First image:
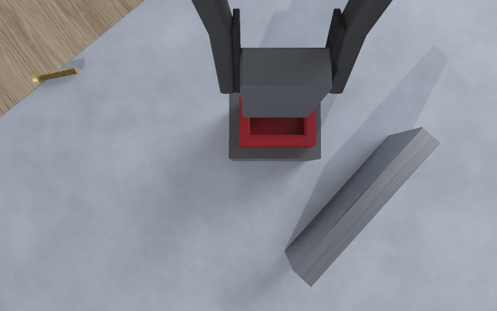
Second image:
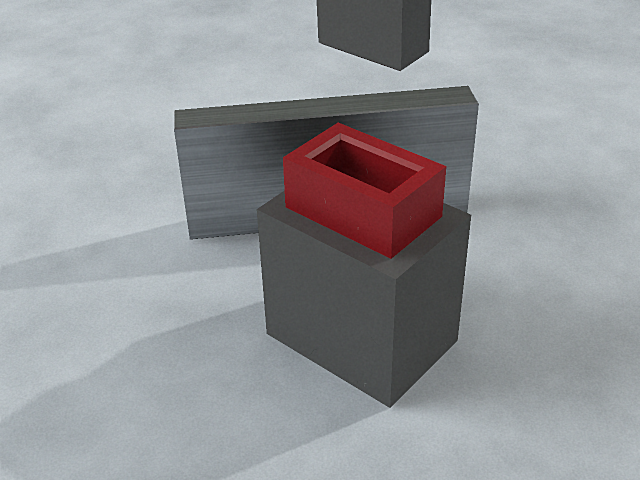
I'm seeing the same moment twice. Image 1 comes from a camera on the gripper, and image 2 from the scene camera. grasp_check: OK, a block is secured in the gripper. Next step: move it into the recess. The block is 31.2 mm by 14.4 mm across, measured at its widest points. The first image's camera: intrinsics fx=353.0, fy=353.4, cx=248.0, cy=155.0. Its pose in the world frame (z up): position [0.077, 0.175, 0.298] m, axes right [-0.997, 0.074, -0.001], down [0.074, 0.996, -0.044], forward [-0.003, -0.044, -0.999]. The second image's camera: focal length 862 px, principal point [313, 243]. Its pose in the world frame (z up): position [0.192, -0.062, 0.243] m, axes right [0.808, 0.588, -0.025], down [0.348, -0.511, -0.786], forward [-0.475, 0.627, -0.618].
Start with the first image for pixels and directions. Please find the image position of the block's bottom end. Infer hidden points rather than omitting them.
[274, 103]
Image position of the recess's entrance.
[277, 120]
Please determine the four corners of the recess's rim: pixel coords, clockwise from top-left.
[250, 107], [304, 107], [304, 134], [250, 134]
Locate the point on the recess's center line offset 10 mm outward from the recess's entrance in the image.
[278, 118]
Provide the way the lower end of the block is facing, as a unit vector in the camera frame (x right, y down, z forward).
[0.00, 0.08, 1.00]
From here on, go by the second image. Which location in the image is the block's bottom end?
[372, 49]
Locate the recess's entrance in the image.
[363, 161]
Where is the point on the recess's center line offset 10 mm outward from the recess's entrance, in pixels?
[364, 136]
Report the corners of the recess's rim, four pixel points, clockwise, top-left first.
[310, 155], [340, 135], [418, 168], [388, 190]
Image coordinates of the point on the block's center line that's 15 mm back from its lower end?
[372, 2]
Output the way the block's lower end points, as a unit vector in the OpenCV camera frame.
[0.05, 0.77, 0.64]
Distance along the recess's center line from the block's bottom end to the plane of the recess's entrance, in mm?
43.7 mm
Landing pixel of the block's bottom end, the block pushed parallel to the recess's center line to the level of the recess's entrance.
[370, 169]
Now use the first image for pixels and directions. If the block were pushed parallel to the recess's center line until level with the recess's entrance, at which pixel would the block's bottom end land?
[269, 116]
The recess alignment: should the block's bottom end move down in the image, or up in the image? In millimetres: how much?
Down, 2.5 mm
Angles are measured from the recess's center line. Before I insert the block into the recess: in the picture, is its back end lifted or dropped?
Lifted
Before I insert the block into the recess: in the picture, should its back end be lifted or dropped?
Dropped
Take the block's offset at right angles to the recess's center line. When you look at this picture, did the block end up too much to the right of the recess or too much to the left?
left
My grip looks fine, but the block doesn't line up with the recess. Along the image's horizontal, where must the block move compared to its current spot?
To the right of it.
